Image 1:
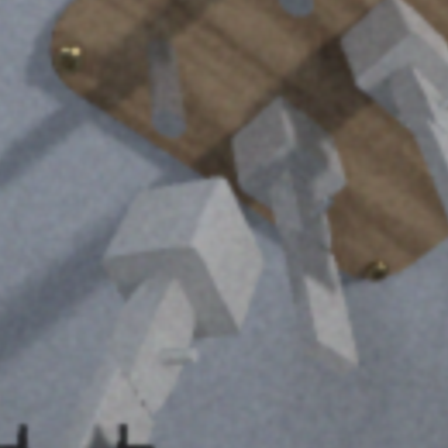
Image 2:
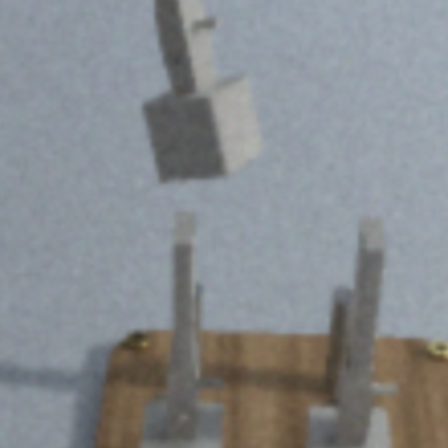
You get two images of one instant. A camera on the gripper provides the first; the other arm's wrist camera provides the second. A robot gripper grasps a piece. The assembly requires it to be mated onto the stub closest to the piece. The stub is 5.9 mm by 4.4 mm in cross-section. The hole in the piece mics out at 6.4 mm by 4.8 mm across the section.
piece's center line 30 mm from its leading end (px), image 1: x=126, y=397
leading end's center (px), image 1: x=201, y=227
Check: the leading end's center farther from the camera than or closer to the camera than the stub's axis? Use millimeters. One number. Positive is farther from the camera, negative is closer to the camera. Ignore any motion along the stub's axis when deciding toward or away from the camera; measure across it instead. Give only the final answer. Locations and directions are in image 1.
-1.8
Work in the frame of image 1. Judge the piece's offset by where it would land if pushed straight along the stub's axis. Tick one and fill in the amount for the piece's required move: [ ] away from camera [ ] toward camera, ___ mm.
Away from camera, 1.8 mm
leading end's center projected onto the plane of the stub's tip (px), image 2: x=208, y=293
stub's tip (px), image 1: x=168, y=124
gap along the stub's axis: 26.4 mm
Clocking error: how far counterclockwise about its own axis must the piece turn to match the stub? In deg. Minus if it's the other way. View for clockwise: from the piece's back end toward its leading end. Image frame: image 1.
+23
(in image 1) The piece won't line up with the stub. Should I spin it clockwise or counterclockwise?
Spin it 23° counterclockwise.
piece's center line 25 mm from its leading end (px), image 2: x=181, y=21
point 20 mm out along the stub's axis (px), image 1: x=176, y=208
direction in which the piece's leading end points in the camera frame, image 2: [0.21, 0.91, 0.37]
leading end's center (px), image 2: x=212, y=167
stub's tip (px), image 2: x=190, y=290
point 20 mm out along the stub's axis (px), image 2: x=191, y=196
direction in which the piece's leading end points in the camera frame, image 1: [0.39, -0.67, 0.63]
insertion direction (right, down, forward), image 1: [0.05, -0.70, 0.71]
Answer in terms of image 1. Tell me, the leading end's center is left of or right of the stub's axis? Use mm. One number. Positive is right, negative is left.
+3.1
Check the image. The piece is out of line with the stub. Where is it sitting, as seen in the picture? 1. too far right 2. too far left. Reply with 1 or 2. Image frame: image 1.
1
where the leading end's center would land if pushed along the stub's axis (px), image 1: x=187, y=113
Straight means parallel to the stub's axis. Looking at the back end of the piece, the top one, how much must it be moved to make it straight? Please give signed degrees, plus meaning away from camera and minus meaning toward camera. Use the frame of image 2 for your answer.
-16°
